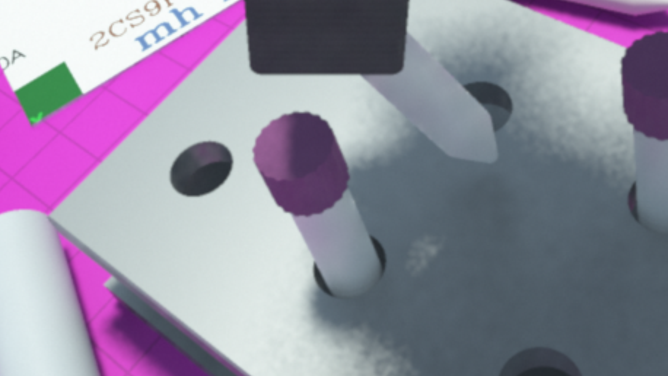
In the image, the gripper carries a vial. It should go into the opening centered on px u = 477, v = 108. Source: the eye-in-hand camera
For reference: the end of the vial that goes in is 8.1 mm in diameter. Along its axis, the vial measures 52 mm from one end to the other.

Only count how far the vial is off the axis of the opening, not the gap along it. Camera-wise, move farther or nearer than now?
Farther
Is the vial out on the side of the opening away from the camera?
No
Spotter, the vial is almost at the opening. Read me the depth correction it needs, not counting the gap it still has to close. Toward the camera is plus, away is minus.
-11 mm
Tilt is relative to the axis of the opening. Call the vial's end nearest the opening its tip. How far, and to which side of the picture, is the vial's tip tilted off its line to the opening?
22° to the right
